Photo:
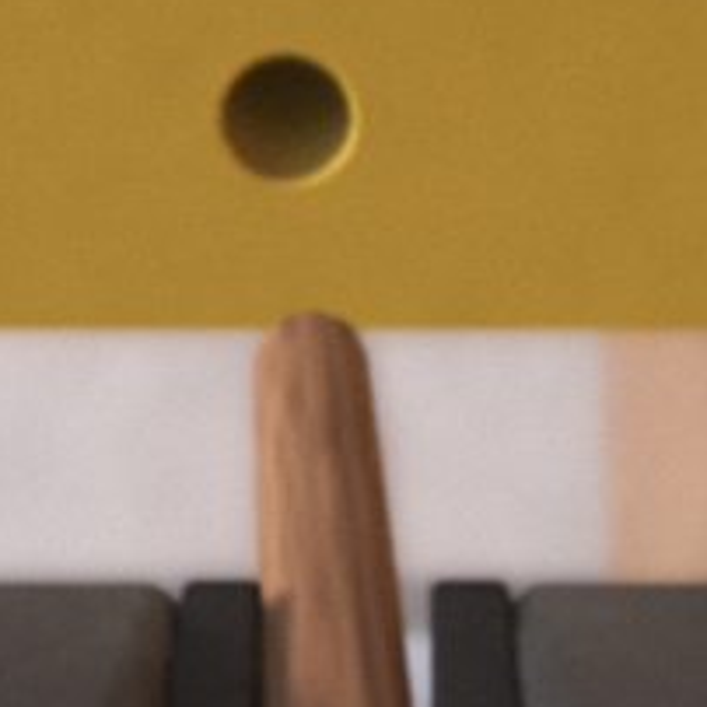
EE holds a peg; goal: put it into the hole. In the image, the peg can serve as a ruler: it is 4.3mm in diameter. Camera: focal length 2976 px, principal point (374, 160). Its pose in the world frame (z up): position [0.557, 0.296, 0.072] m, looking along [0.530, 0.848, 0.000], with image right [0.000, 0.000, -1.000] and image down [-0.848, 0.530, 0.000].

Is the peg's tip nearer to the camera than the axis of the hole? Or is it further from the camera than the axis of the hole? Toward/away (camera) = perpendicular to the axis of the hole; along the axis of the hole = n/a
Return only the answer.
further
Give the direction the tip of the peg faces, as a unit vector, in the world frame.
[0.75, 0.66, 0.05]
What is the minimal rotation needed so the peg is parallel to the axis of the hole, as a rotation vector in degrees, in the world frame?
[-2, 2, 0]
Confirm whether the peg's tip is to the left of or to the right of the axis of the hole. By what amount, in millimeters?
1.7 mm right
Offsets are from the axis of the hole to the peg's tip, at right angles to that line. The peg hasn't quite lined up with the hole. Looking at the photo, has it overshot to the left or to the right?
It has overshot to the right.
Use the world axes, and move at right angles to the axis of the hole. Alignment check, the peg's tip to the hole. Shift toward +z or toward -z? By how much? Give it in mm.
1.3 mm +z
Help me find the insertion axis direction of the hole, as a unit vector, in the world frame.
[0.75, 0.66, 0.00]
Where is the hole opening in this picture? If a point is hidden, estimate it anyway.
(286, 120)
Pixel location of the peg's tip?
(311, 368)
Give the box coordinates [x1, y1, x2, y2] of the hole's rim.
[221, 57, 352, 182]
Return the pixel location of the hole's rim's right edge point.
(352, 125)
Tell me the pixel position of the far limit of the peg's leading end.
(306, 423)
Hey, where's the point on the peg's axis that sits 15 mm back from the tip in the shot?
(324, 535)
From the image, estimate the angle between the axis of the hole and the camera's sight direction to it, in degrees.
16
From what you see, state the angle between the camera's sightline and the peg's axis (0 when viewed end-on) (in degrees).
21
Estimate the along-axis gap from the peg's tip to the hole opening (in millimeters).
14.9
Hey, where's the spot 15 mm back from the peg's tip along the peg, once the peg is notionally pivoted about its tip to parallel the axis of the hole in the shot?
(301, 537)
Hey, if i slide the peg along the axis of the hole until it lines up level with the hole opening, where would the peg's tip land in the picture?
(318, 239)
